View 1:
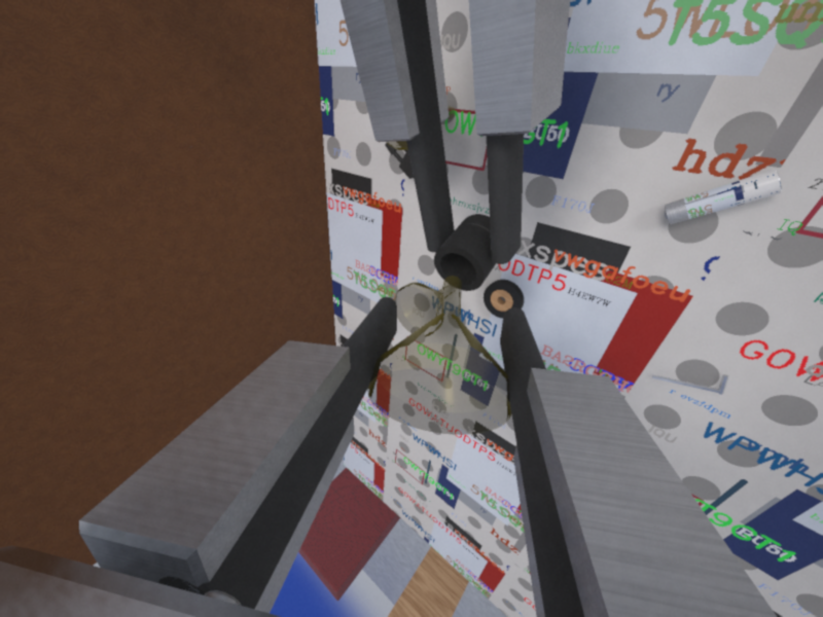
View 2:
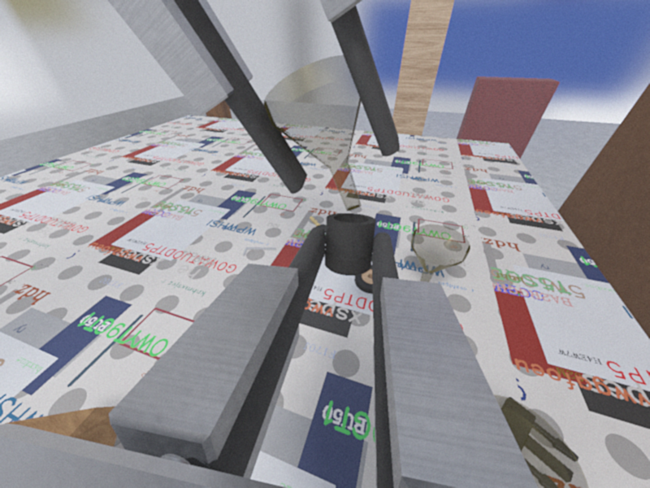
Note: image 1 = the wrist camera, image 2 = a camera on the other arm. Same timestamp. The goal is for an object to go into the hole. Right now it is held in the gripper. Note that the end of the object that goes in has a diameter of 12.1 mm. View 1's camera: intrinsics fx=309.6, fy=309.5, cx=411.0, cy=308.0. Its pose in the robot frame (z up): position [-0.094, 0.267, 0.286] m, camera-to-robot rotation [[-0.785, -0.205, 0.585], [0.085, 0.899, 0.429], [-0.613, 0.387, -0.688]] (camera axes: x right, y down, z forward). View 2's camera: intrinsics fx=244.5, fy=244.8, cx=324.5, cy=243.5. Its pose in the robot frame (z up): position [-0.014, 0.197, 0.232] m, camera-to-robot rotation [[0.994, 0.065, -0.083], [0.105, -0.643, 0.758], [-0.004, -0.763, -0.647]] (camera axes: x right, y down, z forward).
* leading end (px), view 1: (452, 282)
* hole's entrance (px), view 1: (457, 269)
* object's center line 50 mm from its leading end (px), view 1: (442, 360)
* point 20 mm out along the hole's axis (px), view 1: (439, 294)
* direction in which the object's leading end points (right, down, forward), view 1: [0.17, -0.74, 0.66]
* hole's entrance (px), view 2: (350, 218)
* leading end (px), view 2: (353, 208)
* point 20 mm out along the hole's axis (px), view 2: (353, 184)
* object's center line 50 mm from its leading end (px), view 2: (325, 126)
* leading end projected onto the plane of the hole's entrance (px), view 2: (353, 216)
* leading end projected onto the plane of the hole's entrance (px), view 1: (457, 276)
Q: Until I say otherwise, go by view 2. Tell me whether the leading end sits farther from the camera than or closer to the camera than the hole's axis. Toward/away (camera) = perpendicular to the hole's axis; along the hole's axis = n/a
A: farther
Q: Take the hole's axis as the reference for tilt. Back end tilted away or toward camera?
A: away
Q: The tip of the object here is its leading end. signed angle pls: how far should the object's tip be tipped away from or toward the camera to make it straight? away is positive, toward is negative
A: +2°
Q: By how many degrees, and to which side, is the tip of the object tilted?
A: 24° to the right
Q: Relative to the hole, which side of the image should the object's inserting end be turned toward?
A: Left
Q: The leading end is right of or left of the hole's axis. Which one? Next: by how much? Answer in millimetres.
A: right, 1.4 mm
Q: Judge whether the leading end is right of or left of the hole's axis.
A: right
